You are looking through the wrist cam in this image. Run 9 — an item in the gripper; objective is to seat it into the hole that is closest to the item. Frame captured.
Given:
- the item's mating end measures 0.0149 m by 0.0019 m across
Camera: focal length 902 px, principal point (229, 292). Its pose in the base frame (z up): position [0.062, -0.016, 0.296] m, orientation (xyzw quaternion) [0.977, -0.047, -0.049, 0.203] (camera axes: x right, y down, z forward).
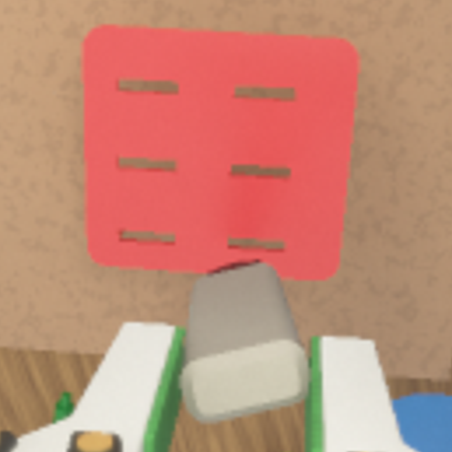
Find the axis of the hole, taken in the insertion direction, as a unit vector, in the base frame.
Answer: [0.00, 0.00, -1.00]

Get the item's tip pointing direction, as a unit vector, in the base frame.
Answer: [-0.11, -0.19, -0.98]

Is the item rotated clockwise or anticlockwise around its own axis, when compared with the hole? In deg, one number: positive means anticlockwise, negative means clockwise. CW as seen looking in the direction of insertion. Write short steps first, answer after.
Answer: Across its tip, its midline runs from (225, 266) to (243, 262)
Matched to the hole, that would run from (225, 263) to (243, 264)
So it's rolled about 16° anticlockwise
Answer: 16

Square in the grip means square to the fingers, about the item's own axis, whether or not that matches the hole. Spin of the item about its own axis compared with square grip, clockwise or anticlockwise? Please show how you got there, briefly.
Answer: Across its tip, its midline runs from (225, 266) to (243, 262)
Square in the fingers, that would run from (225, 263) to (243, 264)
So it's rolled about 16° anticlockwise
Answer: Anticlockwise

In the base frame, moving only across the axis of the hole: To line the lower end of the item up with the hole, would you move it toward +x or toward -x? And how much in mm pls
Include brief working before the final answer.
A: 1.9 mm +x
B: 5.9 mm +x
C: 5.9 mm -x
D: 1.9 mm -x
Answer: Move to the right ≈ 5.1 mm, along [0.97, -0.26, 0.00]
Move further from the camera ≈ -3.5 mm, along [-0.26, -0.97, 0.00]
x: 5.1 × 0.97 + -3.5 × -0.26 = 5.9 mm
Answer: B

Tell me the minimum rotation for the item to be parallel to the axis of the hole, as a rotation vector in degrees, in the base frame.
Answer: [11, -6, 0]

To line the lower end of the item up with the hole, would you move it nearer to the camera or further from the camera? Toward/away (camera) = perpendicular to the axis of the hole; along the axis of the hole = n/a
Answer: Nearer

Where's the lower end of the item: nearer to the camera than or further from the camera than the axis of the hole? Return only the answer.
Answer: Further

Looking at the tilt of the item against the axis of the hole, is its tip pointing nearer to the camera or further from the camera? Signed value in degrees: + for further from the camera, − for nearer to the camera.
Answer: 12

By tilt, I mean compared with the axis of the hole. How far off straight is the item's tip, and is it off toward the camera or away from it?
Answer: 12°, away from the camera

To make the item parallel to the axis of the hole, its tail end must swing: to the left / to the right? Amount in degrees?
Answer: 3 degrees left

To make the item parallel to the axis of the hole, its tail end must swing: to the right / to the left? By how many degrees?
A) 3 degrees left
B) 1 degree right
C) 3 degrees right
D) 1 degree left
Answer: A

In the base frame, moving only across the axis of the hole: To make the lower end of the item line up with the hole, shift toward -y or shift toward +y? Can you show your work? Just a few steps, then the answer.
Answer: Move to the right ≈ 5.1 mm, along [0.97, -0.26, 0.00]
Move further from the camera ≈ -3.5 mm, along [-0.26, -0.97, 0.00]
y: 5.1 × -0.26 + -3.5 × -0.97 = 2.1 mm
Answer: +y
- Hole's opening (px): (256, 244)
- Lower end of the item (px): (234, 264)
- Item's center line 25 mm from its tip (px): (236, 282)
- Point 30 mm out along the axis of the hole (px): (250, 286)
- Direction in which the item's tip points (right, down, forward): [-0.01, -0.21, 0.98]
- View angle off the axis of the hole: 21 degrees

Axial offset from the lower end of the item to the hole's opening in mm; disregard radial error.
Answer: Can't tell exactly at this size: about 3 to 30 mm. A closer look would help.
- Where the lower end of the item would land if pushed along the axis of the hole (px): (236, 253)
